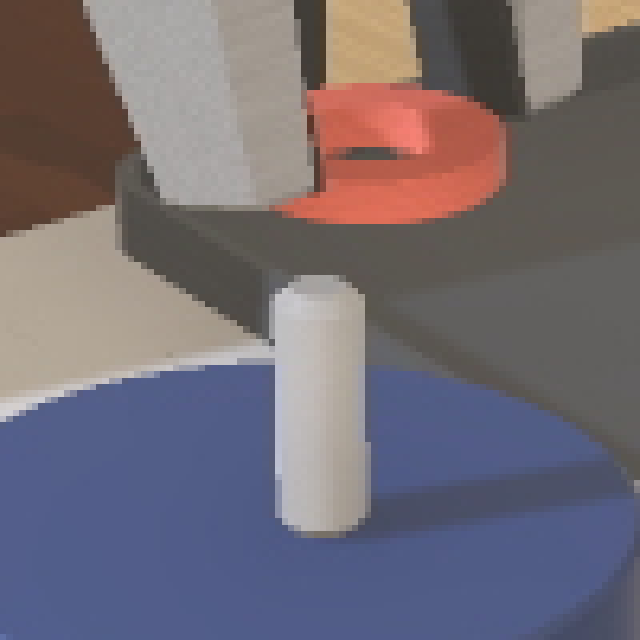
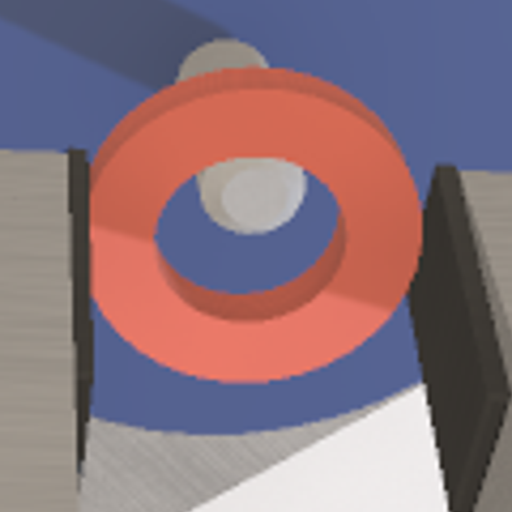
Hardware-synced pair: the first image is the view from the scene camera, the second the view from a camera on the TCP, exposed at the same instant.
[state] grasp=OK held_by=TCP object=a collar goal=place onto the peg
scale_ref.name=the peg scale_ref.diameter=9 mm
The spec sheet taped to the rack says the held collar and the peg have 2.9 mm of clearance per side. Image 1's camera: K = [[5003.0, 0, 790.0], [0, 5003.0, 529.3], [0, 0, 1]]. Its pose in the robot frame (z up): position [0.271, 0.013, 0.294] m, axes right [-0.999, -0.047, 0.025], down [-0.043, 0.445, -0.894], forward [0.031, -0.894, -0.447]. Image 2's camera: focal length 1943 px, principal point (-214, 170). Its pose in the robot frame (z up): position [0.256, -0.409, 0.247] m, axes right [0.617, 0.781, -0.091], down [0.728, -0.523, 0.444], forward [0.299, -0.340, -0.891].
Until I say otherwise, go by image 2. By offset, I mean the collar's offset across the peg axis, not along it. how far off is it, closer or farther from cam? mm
closer, 5.3 mm
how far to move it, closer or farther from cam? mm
farther, 5.3 mm
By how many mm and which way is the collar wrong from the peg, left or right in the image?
1.2 mm left
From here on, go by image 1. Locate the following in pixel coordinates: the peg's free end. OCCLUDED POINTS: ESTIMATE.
(318, 286)
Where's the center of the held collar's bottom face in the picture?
(370, 175)
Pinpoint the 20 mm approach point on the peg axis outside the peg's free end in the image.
(314, 96)
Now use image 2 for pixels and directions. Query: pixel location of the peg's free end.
(255, 197)
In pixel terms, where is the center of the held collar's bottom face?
(243, 214)
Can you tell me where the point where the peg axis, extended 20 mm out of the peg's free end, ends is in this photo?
(286, 314)
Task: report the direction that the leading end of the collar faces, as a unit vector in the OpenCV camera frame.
[0.10, -0.45, 0.89]
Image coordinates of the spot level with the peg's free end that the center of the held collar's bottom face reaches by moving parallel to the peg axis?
(226, 148)
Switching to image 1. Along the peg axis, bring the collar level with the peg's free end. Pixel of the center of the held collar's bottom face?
(372, 290)
